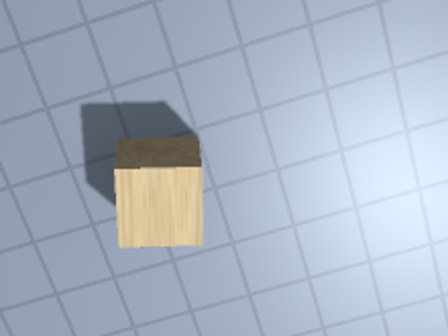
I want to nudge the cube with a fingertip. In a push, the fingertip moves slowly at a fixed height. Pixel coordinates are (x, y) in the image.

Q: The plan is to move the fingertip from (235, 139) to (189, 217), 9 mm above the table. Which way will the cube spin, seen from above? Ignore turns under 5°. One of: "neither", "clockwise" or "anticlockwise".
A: clockwise
